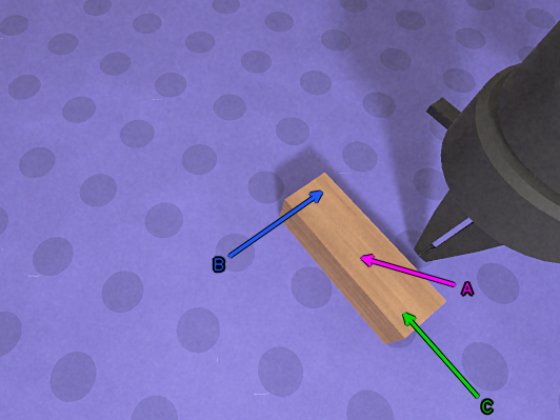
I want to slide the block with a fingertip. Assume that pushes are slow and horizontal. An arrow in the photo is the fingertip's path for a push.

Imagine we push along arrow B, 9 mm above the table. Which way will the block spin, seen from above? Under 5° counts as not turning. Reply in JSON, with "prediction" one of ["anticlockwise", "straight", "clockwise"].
{"prediction": "clockwise"}
